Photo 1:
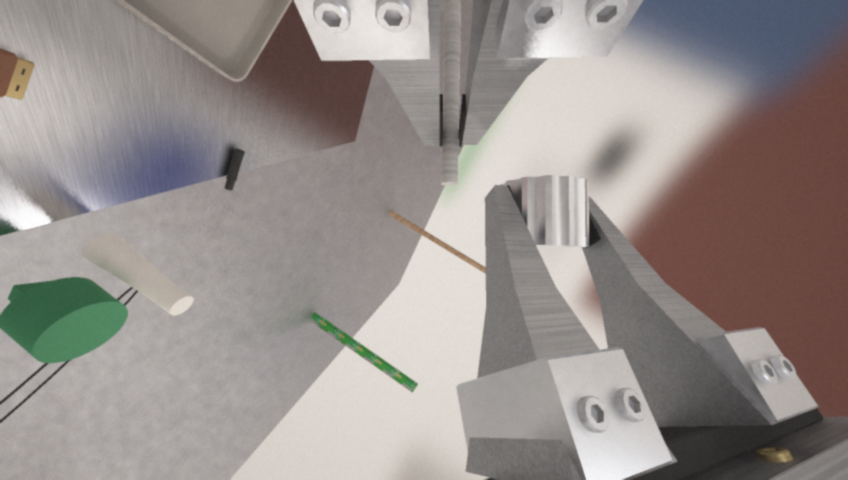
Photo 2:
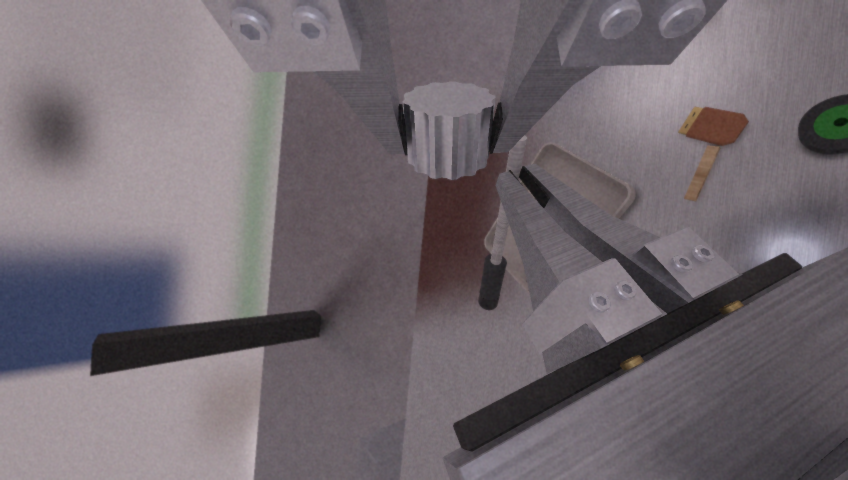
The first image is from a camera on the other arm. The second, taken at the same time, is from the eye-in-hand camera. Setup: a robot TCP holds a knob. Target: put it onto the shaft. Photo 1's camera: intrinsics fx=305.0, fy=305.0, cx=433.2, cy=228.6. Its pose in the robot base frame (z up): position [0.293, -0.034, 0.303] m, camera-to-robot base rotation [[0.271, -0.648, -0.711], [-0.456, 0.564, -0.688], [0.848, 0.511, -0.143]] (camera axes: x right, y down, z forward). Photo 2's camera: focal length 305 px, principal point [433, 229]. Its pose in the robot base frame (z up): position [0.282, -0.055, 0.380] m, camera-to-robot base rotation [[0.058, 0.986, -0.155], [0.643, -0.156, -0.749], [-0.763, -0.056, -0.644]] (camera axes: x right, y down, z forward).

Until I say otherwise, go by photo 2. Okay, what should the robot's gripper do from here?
Shift the knob 23.9 mm to the right and 17.6 mm further from the camera. Then guide it straight on.
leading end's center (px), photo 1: [541, 185]
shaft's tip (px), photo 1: [449, 183]
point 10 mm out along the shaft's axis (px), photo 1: [448, 214]
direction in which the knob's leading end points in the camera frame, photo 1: [0.02, -1.00, 0.07]
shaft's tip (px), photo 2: [519, 137]
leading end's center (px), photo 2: [447, 156]
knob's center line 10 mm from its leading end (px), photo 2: [448, 128]
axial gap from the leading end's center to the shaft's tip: 0.2 mm
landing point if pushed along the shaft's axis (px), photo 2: [447, 157]
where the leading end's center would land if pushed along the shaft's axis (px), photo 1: [541, 184]
